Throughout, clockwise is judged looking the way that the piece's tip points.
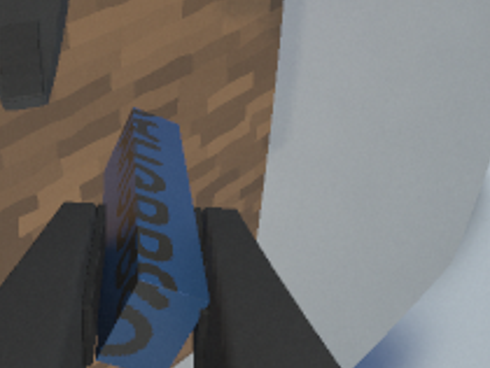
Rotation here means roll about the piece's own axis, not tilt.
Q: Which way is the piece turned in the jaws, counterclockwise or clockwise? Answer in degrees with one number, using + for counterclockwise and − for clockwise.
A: -21
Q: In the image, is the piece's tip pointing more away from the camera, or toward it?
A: away
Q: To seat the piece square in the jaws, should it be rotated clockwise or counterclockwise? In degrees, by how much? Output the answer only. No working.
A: counterclockwise, 21°
